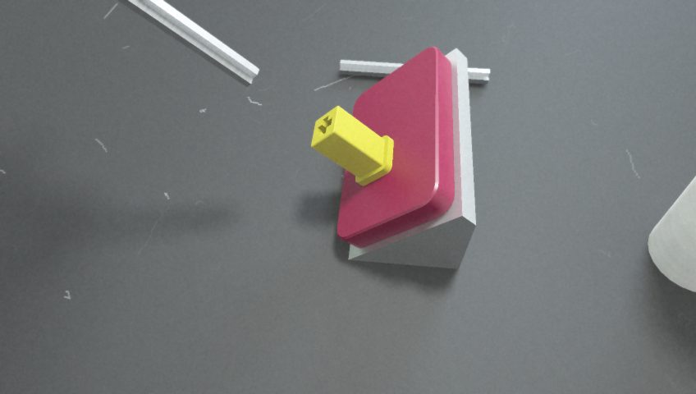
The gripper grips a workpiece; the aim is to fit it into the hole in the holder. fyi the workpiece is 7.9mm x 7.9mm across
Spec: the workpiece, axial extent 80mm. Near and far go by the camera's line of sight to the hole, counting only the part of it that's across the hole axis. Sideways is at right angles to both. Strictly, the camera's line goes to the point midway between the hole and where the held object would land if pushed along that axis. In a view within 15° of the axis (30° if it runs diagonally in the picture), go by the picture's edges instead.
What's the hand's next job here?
Roll the workpiece 5° counterclockwise, as seen from its tail end. Then push it straight in.
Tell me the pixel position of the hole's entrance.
(324, 126)
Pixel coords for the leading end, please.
(252, 77)
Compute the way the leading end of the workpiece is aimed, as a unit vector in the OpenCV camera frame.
[0.73, 0.44, 0.52]
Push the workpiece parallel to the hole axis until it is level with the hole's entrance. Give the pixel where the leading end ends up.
(323, 126)
